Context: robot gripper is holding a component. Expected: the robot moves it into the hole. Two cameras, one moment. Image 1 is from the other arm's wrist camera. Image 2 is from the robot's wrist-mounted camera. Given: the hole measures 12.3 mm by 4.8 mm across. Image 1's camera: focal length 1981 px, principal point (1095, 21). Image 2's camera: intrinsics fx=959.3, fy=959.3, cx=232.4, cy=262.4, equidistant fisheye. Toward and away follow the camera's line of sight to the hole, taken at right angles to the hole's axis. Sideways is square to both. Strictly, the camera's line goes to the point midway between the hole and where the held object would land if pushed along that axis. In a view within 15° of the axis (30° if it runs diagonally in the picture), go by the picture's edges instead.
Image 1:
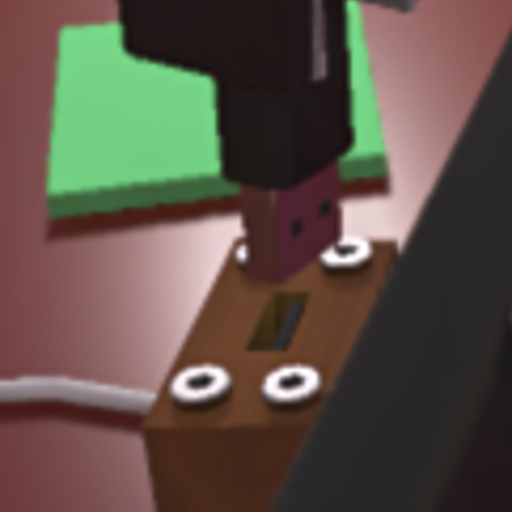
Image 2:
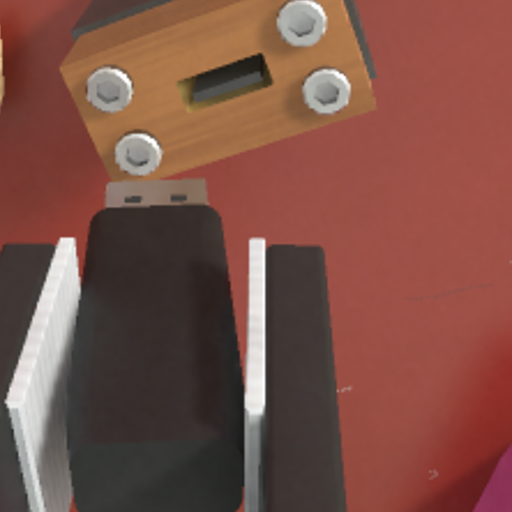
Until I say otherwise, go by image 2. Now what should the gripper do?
Tilt the component's back end 6° left and 3° away from the camera, pivoting on its tip. Twist it 20° counterclockwise, as seen from its back end. Move the component 5.3 mm right and 10.5 mm toward the camera. Then slide it straight in.
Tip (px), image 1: (296, 260)
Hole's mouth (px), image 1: (279, 320)
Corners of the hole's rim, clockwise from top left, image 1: (272, 291), (312, 291), (286, 351), (244, 351)
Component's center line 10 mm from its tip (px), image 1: (290, 179)
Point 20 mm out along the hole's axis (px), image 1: (261, 179)
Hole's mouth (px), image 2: (224, 83)
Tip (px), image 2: (156, 196)
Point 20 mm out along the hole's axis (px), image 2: (214, 142)
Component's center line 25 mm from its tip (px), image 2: (156, 301)
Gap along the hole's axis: 15.6 mm
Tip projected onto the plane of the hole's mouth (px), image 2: (170, 145)
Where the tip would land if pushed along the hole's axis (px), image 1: (309, 372)
